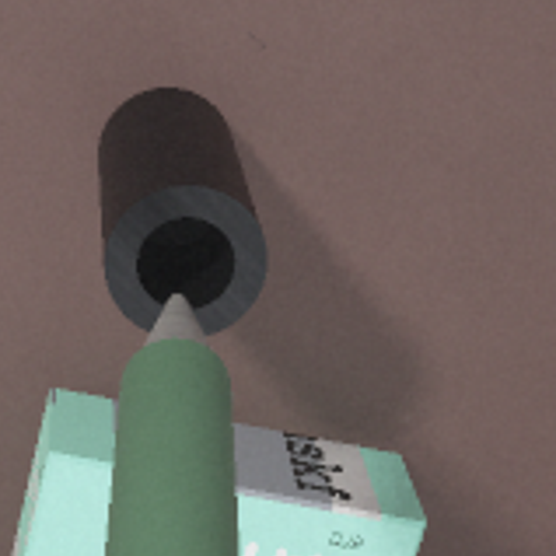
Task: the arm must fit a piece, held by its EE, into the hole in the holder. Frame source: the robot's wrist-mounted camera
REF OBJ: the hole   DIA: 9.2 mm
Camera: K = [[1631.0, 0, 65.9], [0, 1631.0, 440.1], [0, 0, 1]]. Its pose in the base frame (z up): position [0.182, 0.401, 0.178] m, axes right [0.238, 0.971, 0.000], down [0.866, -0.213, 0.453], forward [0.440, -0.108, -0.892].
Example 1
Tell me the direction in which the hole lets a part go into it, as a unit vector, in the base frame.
[0.00, 0.00, -1.00]
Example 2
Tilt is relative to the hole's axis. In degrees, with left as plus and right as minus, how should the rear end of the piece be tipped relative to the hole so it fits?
-4°
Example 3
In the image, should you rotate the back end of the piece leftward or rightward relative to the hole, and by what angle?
Rightward, 4°
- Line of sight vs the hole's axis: 21°
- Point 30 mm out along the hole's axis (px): [211, 403]
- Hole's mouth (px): [185, 264]
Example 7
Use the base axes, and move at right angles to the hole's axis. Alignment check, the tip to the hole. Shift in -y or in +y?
+y
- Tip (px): [177, 301]
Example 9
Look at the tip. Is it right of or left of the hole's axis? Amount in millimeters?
1.3 mm left
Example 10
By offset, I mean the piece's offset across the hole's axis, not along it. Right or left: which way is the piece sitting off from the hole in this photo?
left
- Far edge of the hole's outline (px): [193, 309]
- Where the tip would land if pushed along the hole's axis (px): [172, 271]
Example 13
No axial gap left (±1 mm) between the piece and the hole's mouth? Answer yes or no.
No
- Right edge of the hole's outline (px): [234, 255]
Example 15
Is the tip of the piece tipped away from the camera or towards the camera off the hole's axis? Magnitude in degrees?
1° away
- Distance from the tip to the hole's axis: 1.4 mm
